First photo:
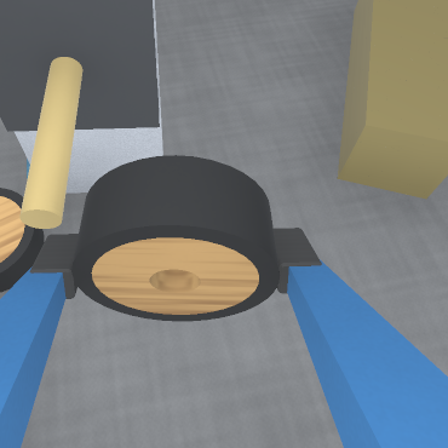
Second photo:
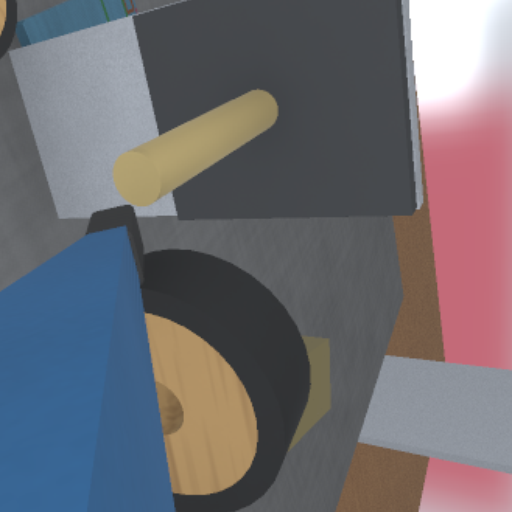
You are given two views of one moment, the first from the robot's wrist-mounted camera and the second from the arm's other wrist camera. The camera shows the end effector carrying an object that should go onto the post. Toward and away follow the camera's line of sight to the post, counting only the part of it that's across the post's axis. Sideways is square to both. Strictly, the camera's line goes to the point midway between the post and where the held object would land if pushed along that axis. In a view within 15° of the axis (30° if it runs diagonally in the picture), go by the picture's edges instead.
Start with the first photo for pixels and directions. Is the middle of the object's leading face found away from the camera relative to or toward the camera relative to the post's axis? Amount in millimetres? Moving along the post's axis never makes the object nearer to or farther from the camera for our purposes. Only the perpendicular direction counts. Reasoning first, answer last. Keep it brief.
The first photo: leading end at (176, 214), post at (41, 219)
The second photo: leading end at (195, 354), post at (136, 179)
Let g be the gap along the axis, d the offset away from the first photo's camera, and s the offset to the right in the first photo
s ≈ 31.6 mm
In the first photo it looks -5.0 mm out along the axis: 0.89 g + 0.45 d - 0.07 s = -5.0
In the second photo it looks 32.9 mm across the axis (down is positive): -0.49 d + 0.87 s = 32.9
Solving: g = 2.4 mm, d = -11.0 mm
=> Toward, 11.0 mm
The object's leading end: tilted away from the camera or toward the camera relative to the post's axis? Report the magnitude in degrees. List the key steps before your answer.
If it were straight, the object would be seen about 62° from end-on
It's seen about 56° from end-on
Its tail end leans 62 - 56 = 6° toward the camera, so its leading end points away from the camera
=> Away, 6°
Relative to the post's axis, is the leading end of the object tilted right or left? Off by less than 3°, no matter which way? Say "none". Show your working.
Leading end at (176, 214)
10 mm back along its center line: (175, 253)
If it were straight, that would be at (178, 255)
The difference has a component of 3.1 px left
At about 4.59 px/mm, that's 3.1 / 4.59 = 0.7 mm
Its tail end leans asin(0.7 / 10) = 4° that way, so its leading end points right
=> Right
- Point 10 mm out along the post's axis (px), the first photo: (34, 258)
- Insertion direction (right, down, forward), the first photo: [-0.02, -0.81, 0.58]
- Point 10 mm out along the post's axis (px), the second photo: (101, 199)
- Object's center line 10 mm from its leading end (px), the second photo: (171, 384)
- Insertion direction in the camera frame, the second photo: [0.54, -0.40, 0.73]
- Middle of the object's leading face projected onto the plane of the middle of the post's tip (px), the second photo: (201, 347)
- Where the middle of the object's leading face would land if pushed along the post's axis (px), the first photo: (176, 204)
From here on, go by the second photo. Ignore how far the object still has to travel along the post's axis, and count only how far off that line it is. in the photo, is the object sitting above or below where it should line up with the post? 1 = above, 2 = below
2
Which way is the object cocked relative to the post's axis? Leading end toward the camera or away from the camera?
Away
